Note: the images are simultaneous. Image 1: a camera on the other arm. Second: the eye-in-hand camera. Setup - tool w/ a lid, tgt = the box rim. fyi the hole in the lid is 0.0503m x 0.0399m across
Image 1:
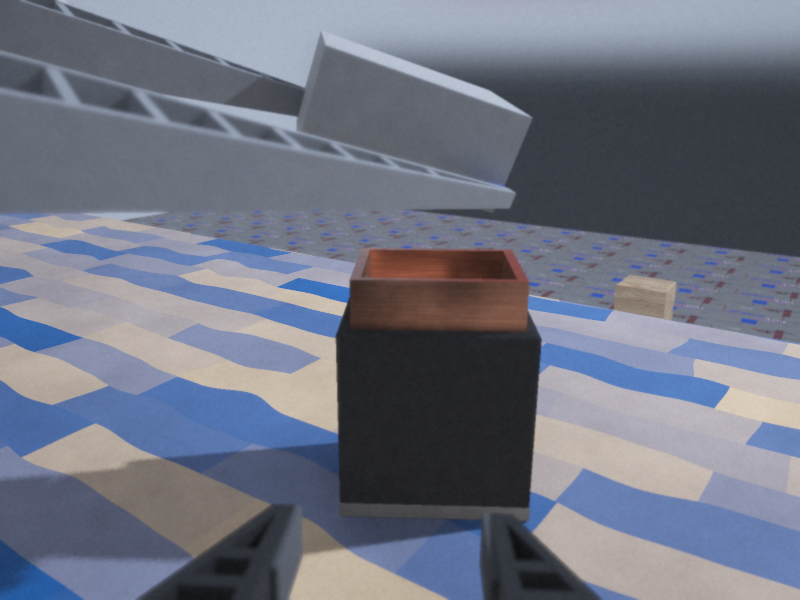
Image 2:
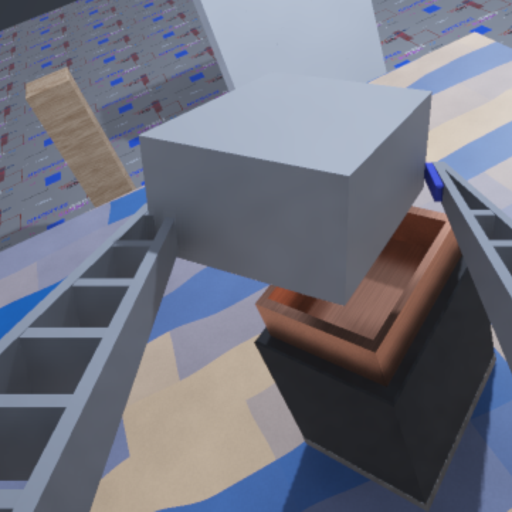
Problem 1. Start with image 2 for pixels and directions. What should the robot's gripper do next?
Swing the lid's top 17 degrees left and 10 degrees towards the camera, pivoting on its lower end. Twist it 11 degrees clockwise, as seen from its top. Move the lid 10 mm right and 11 mm away from the camera. Then guide it straight on.
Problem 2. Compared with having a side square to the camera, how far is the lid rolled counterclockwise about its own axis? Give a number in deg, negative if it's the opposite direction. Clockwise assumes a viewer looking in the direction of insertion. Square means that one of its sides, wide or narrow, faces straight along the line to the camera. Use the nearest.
-26
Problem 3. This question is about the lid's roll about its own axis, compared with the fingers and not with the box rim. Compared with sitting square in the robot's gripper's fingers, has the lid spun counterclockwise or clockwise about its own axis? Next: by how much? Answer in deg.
26 degrees clockwise
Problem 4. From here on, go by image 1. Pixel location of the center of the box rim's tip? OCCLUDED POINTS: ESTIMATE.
(437, 263)
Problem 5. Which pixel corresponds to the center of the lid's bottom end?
(388, 162)
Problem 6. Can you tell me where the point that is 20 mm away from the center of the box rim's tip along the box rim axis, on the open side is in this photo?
(439, 195)
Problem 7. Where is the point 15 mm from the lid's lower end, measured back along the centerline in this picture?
(405, 110)
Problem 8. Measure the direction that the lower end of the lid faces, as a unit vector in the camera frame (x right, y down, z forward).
[-0.33, 0.87, 0.38]
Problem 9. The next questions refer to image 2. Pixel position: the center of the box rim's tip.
(358, 259)
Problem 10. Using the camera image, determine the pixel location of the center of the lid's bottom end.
(301, 217)
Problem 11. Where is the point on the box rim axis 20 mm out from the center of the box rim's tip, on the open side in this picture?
(341, 205)
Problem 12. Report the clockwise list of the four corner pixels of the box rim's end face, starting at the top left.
(345, 190), (458, 216), (375, 353), (254, 303)
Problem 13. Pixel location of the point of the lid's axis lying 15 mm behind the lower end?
(301, 157)
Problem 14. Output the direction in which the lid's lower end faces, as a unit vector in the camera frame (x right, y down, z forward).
[0.00, 0.92, 0.40]
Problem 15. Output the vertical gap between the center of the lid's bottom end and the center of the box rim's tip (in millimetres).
29
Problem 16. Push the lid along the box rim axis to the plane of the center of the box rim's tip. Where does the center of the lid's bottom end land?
(332, 298)
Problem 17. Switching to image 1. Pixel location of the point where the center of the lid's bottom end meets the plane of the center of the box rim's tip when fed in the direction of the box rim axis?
(388, 263)
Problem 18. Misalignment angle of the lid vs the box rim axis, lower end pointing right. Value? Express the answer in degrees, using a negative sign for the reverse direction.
-19
